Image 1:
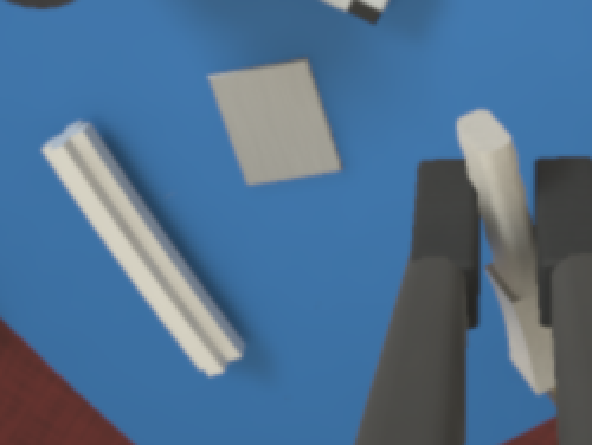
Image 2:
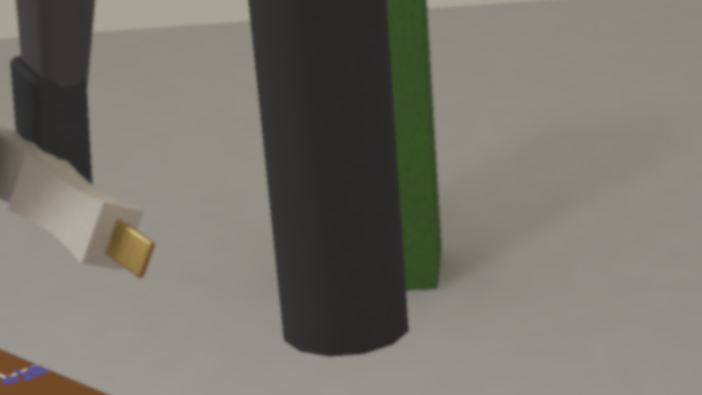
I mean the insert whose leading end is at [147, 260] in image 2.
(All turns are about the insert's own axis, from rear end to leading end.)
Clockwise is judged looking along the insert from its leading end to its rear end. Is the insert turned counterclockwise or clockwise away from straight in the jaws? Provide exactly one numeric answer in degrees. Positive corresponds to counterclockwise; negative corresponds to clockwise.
-26
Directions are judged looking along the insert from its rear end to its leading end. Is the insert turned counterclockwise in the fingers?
Yes
